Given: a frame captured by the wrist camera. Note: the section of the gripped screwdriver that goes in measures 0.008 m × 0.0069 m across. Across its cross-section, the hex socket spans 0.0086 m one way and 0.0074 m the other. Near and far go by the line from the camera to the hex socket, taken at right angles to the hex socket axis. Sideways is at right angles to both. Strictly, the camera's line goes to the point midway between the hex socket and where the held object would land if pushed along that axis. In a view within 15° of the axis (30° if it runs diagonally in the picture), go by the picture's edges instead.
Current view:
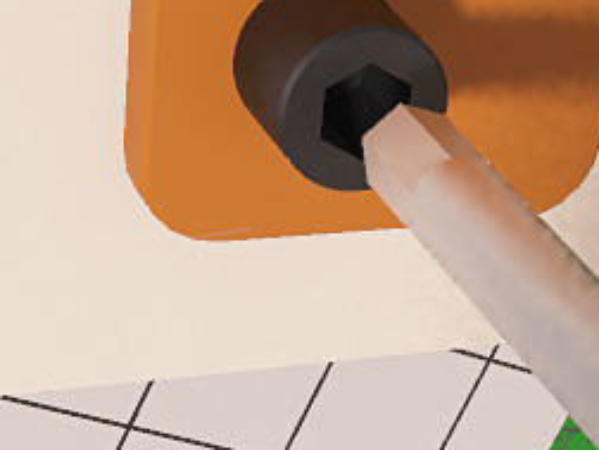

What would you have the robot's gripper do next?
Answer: Roll the gripped screwdriver 12.8° clockwise, as seen from its back end. Then slide it straight in.
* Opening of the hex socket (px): (366, 112)
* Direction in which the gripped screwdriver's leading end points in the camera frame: [-0.51, -0.55, 0.66]
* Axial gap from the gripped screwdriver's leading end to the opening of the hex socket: 0.0062 m
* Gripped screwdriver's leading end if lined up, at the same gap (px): (396, 146)
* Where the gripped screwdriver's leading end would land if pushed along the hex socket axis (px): (373, 112)
